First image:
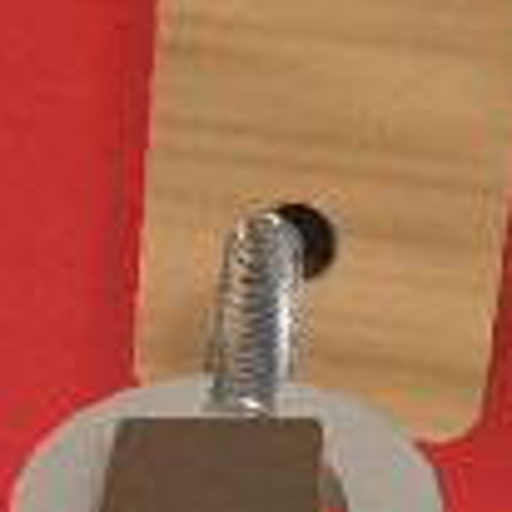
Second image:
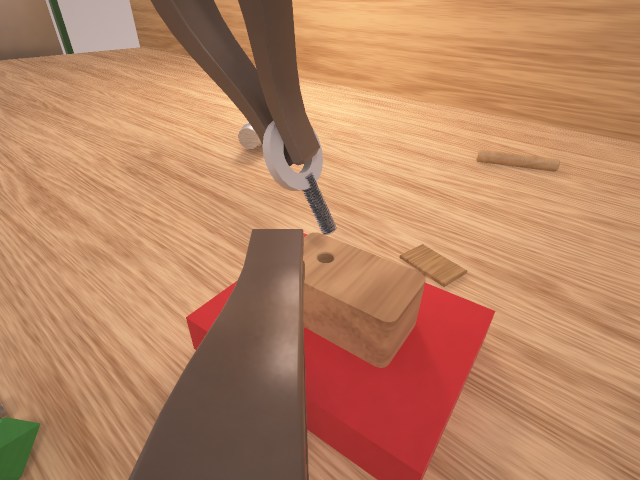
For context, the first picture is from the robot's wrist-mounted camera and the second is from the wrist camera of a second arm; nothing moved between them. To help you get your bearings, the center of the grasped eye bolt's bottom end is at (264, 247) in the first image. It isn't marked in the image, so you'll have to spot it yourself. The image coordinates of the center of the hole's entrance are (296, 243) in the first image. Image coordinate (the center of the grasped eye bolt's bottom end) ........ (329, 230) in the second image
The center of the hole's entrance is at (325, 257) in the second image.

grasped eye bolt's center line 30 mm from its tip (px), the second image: (304, 176)
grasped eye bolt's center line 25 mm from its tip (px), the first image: (245, 399)
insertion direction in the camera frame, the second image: [-0.02, 0.83, 0.56]
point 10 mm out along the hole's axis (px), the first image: (281, 254)

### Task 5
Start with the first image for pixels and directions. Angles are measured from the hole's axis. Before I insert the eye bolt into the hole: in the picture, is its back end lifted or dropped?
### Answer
Dropped

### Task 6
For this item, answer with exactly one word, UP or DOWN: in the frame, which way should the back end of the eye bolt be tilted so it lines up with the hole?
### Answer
UP
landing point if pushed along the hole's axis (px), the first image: (290, 229)

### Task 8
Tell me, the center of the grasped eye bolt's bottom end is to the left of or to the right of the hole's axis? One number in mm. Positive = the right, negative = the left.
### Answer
-1

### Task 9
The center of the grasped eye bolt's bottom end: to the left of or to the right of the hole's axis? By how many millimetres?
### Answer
left, 1 mm

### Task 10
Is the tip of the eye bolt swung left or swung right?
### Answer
It's swung left.

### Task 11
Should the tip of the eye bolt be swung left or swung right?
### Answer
It should be swung right.
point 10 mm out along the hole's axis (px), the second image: (326, 241)
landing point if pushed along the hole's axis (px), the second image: (328, 257)

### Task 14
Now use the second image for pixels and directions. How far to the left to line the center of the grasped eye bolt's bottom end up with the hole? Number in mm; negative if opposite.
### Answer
2

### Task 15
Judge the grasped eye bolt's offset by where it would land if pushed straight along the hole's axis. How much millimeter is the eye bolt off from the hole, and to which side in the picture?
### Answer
2 mm to the right
